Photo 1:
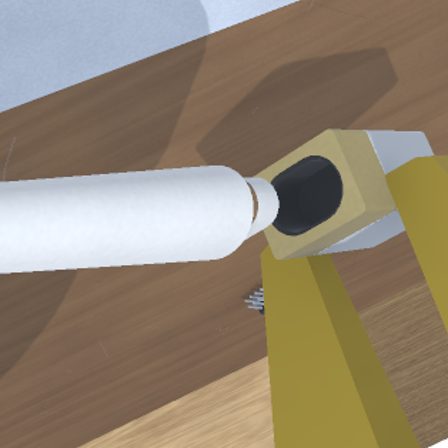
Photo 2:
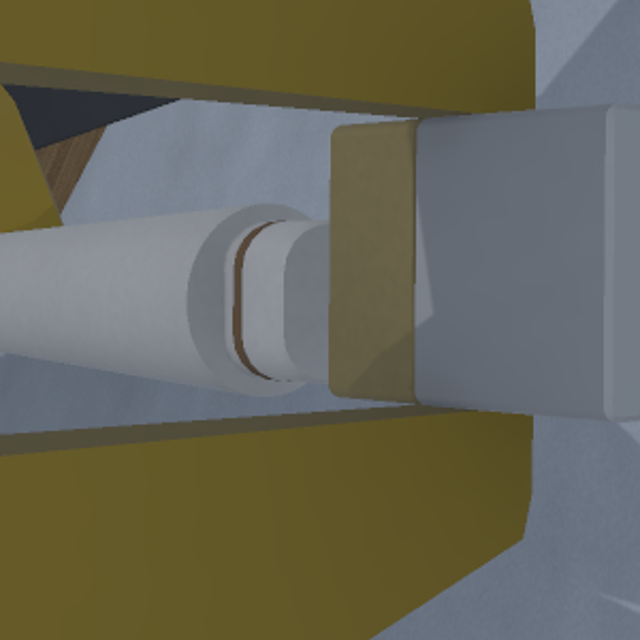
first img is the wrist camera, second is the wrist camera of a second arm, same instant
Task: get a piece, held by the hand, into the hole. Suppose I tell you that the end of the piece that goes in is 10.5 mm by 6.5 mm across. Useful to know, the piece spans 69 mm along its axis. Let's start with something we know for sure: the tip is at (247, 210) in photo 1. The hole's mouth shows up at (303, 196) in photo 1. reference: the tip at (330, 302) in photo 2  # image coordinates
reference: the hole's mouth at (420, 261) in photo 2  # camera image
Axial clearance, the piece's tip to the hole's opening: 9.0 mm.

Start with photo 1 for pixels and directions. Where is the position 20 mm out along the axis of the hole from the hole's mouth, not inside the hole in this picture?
(204, 201)
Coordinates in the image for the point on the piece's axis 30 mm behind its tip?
(70, 223)
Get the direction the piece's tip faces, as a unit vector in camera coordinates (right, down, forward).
[0.65, -0.08, 0.76]
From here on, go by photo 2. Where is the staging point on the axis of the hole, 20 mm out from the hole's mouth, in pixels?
(243, 260)
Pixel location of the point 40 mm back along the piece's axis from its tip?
(38, 293)
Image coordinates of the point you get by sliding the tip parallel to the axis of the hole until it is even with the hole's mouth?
(414, 304)
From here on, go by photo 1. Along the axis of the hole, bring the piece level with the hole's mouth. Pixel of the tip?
(289, 207)
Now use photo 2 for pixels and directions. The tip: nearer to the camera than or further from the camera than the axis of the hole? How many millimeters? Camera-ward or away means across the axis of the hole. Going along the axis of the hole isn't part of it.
Nearer, 0.3 mm
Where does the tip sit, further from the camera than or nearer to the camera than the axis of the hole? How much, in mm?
Nearer, 0.3 mm
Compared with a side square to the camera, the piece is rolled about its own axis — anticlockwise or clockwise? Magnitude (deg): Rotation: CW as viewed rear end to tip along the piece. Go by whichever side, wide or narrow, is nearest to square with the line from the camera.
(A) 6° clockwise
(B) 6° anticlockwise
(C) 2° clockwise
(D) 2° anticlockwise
C
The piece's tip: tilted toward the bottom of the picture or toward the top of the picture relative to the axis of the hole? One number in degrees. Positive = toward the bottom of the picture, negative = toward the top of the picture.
0
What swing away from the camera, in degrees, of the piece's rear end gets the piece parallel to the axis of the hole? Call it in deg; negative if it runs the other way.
0
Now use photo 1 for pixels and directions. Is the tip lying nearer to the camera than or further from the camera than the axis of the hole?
Further
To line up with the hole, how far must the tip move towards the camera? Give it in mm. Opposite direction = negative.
+2.3
